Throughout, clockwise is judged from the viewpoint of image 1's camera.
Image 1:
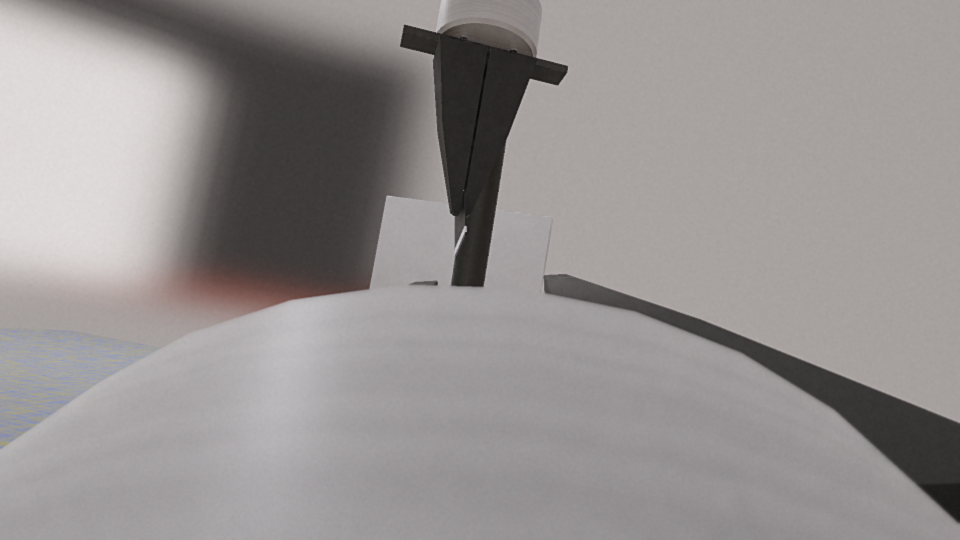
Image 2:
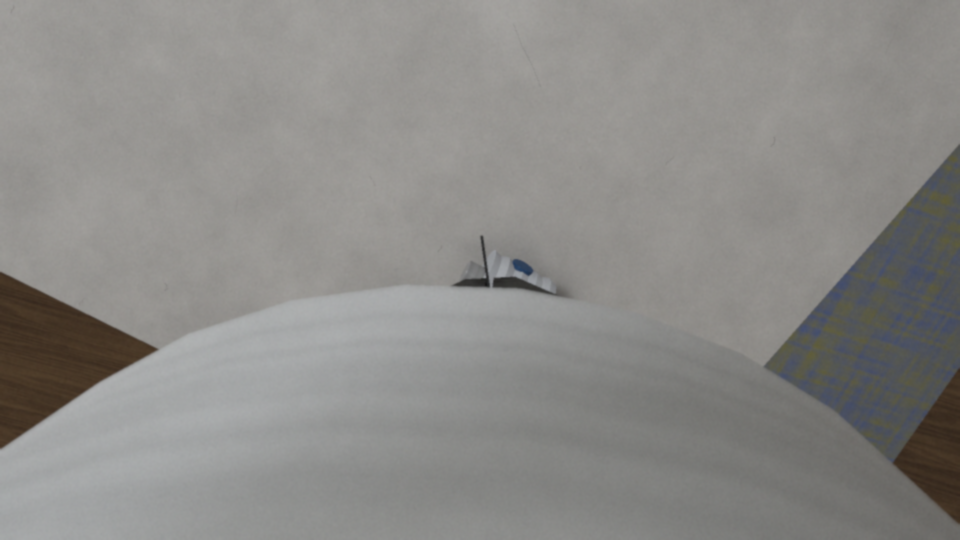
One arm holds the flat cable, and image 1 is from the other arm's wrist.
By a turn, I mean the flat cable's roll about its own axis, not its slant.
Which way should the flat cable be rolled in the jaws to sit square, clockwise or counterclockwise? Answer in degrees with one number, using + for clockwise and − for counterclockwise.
-5
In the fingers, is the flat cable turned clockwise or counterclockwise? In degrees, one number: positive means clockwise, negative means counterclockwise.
5
